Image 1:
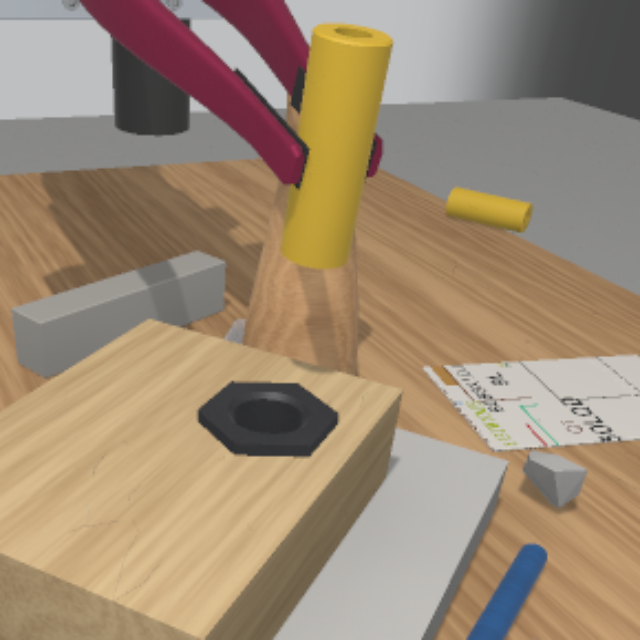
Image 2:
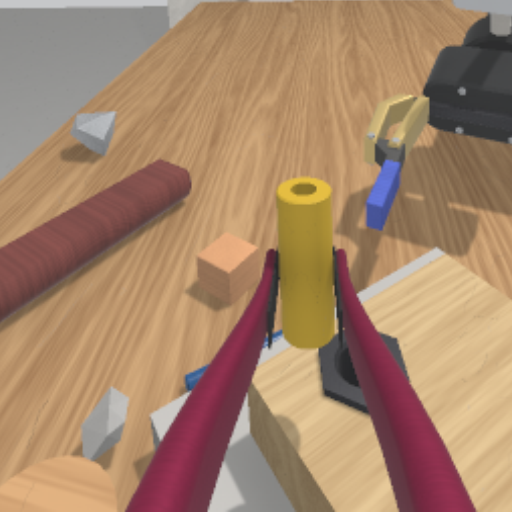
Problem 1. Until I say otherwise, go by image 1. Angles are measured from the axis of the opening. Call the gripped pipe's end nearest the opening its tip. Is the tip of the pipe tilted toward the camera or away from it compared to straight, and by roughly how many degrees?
Away from the camera, 5°
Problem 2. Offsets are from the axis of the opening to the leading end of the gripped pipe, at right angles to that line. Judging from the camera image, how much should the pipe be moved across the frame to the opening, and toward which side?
7 mm toward the left
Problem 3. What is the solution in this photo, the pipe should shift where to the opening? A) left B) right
A
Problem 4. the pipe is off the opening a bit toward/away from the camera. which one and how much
away, 23 mm
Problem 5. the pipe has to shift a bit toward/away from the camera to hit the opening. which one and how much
toward, 23 mm
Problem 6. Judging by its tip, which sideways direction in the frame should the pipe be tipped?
Right
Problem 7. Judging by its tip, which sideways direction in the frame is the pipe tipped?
Left
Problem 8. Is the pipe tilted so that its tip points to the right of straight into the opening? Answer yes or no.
no
